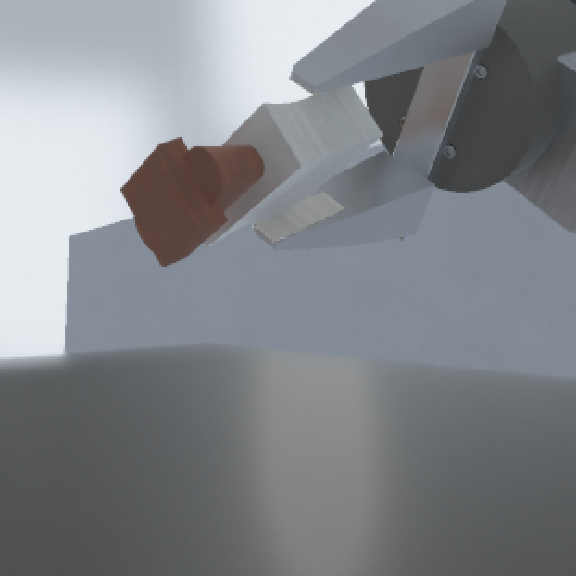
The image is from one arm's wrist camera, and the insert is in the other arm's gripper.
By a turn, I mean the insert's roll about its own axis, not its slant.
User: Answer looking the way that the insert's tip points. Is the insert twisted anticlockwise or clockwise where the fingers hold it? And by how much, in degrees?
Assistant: 28 degrees anticlockwise
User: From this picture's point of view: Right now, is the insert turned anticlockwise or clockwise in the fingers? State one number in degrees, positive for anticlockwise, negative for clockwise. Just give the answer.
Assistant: -28
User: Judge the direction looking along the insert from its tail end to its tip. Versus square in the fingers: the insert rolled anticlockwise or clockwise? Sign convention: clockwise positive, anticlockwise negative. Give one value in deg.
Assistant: -28
